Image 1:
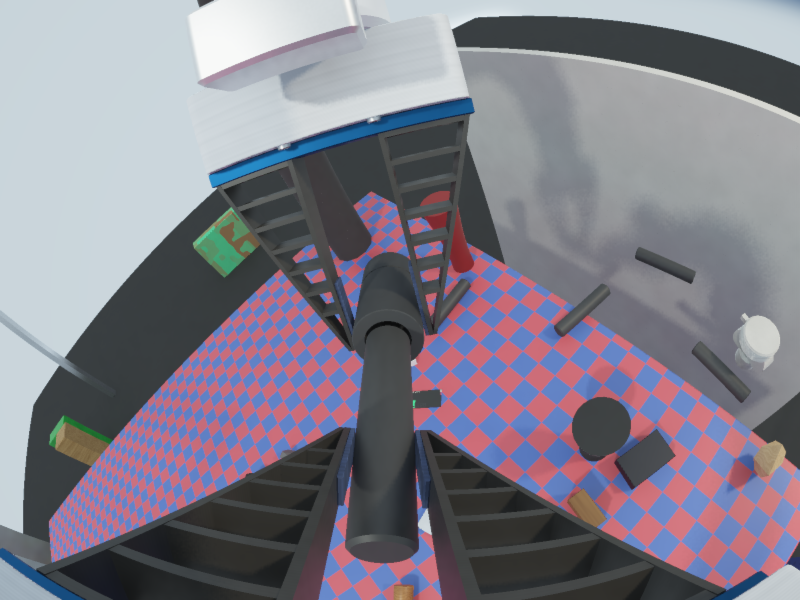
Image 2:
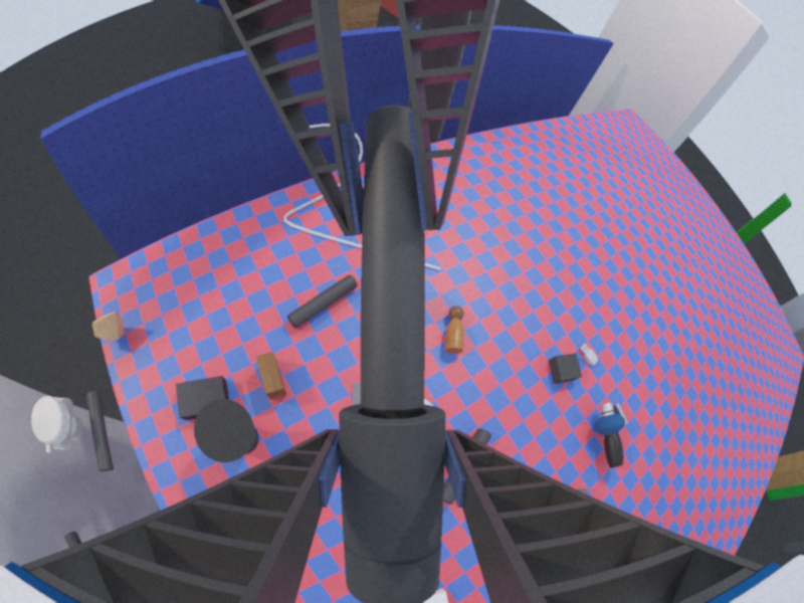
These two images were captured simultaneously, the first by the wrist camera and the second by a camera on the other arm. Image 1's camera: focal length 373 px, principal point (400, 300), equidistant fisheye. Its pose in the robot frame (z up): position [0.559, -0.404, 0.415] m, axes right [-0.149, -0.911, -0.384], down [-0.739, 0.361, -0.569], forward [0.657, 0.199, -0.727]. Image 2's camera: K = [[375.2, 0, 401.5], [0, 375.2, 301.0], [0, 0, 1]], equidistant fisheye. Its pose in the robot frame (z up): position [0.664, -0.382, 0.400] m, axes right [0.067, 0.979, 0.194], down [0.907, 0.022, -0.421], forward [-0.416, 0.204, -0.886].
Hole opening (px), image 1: (388, 340)
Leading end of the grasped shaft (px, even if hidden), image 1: (388, 342)
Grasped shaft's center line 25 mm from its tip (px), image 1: (386, 382)
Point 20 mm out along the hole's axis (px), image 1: (387, 372)
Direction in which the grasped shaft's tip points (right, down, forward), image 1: [-0.01, -0.49, 0.87]
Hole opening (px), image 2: (392, 411)
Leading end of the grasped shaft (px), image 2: (392, 408)
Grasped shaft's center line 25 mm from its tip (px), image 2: (392, 320)
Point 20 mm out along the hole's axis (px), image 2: (392, 341)
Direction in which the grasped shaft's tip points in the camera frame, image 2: [0.00, 1.00, -0.08]
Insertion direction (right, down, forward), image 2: [0.00, 1.00, -0.08]
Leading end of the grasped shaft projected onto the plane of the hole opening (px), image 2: (392, 411)
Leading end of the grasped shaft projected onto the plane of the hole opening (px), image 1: (388, 340)

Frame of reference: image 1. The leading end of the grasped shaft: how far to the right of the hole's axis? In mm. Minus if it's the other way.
0.0

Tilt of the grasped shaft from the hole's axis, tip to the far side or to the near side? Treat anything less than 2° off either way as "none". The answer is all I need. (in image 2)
none
